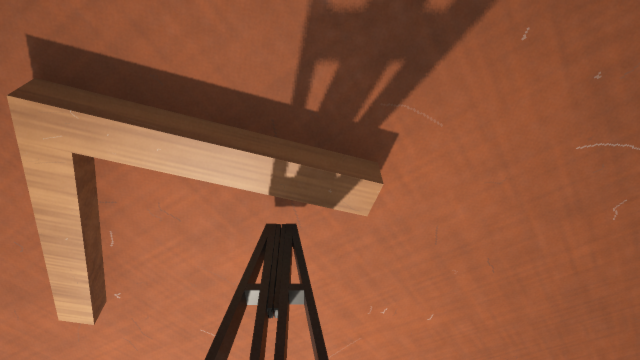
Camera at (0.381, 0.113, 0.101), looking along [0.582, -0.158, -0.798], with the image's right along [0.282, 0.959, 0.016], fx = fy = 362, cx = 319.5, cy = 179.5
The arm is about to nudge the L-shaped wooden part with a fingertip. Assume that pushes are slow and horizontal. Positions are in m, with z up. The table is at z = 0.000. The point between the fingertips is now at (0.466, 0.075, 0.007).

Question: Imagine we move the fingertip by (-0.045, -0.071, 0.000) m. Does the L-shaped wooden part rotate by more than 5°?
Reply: No
